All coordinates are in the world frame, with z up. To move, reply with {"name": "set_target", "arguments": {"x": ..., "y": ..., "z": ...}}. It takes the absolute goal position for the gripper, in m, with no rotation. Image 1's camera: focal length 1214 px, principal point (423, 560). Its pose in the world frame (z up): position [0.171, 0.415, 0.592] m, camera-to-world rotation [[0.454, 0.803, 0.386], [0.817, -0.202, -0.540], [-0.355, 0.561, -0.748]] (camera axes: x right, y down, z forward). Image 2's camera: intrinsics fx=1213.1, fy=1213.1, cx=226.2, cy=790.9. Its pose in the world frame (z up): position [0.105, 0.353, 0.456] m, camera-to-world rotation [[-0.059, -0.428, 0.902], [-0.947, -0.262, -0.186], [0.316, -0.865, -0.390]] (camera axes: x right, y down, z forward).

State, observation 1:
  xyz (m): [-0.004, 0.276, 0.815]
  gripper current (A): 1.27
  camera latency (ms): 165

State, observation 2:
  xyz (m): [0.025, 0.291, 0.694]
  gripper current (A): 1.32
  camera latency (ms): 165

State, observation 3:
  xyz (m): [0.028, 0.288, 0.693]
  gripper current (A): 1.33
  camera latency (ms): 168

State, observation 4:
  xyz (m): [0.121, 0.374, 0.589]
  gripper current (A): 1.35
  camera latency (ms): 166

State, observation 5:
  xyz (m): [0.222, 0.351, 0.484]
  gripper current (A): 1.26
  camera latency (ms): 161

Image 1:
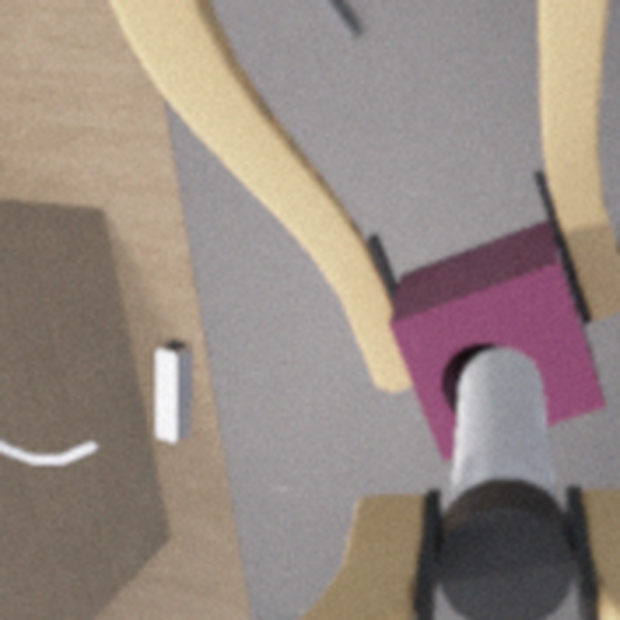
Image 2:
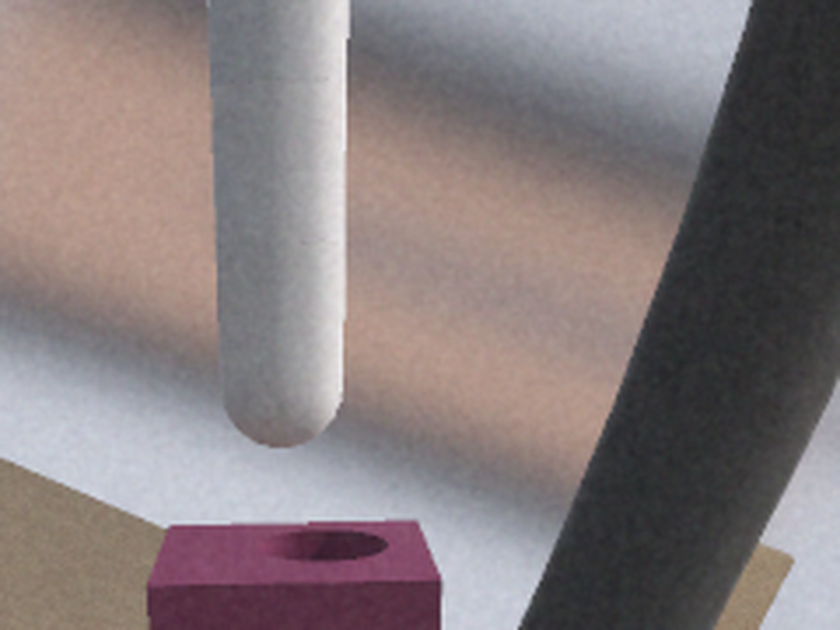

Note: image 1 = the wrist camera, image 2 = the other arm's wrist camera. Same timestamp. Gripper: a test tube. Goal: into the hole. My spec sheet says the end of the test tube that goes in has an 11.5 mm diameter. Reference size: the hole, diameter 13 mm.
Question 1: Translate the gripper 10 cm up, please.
{"name": "set_target", "arguments": {"x": 0.222, "y": 0.351, "z": 0.584}}
